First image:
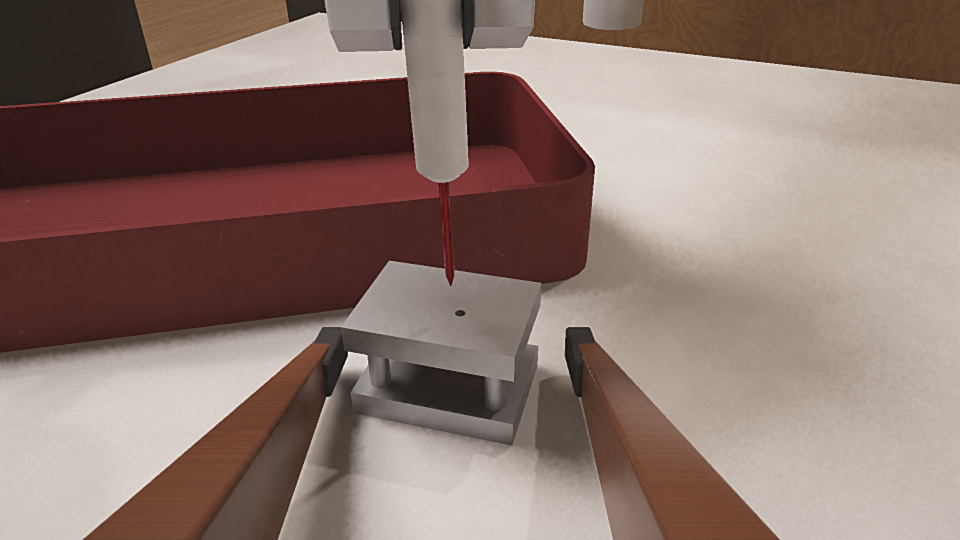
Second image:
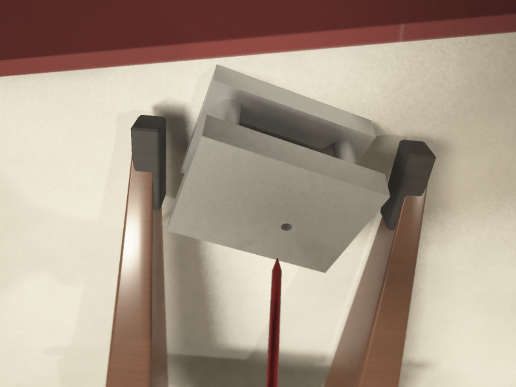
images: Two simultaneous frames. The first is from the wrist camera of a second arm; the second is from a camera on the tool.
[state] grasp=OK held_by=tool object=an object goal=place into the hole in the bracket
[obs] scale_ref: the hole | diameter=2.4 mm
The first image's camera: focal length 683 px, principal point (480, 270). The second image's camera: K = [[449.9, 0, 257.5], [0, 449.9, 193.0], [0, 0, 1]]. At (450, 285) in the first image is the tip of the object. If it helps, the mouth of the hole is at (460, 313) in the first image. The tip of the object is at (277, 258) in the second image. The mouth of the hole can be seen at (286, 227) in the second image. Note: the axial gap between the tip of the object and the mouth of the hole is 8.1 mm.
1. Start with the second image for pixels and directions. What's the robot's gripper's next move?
Tilt the object's rear end 4° nearer to the camera, pivoting on its tip. Move the object 1.9 mm to the right and 0.6 mm nearer to the camera. Then slide it straight in.

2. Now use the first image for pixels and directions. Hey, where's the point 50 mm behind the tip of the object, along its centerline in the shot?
(435, 65)

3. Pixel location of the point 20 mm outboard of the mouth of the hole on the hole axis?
(457, 237)

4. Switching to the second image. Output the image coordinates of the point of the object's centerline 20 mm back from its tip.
(273, 353)

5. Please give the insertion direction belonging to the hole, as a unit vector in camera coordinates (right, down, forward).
[0.04, -0.70, 0.71]

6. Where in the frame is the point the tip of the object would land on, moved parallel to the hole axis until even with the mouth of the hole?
(277, 228)

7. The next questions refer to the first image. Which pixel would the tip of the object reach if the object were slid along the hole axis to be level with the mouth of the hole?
(452, 315)
